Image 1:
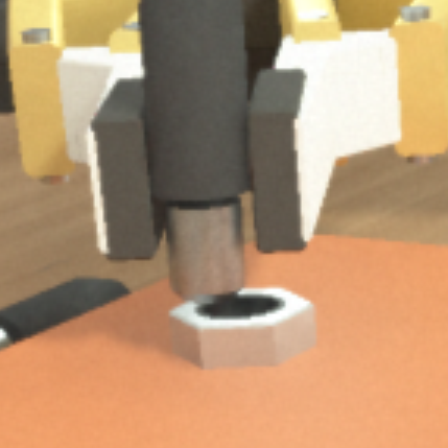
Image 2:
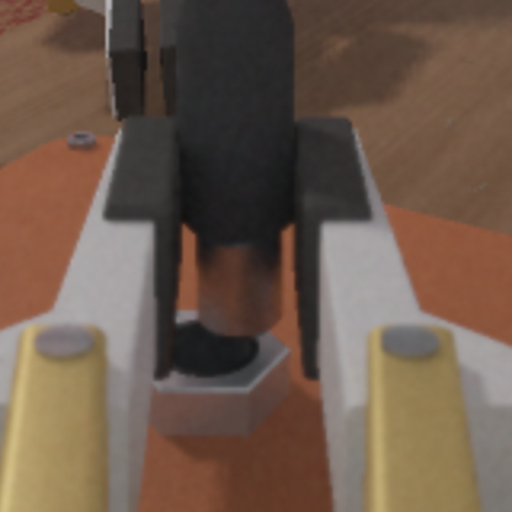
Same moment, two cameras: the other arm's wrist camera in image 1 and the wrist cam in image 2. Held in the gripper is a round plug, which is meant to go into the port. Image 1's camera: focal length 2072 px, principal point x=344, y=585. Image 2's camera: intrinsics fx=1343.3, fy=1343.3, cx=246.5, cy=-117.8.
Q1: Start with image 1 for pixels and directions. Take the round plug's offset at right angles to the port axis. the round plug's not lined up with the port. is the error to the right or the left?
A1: to the left
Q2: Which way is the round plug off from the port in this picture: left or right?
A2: left
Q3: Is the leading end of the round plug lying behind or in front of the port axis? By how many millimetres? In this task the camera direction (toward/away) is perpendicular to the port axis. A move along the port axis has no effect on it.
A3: 1.2 mm in front
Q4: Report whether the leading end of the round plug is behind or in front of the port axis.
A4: in front
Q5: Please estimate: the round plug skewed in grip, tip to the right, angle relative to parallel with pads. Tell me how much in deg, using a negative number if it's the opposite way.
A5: -1.2
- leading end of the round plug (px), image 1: x=209, y=296
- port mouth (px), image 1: x=241, y=306
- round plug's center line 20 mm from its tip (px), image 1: x=199, y=143
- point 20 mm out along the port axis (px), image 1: x=228, y=155
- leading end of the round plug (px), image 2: x=240, y=323
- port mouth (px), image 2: x=206, y=346
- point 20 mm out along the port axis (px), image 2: x=206, y=185
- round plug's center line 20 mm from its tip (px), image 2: x=237, y=165
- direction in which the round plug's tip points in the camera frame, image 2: [0.02, 0.97, 0.24]
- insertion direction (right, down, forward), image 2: [-0.01, 0.98, 0.21]
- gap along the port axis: 2.0 mm
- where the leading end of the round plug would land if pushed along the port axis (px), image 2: x=240, y=339
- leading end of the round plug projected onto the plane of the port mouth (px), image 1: x=210, y=311
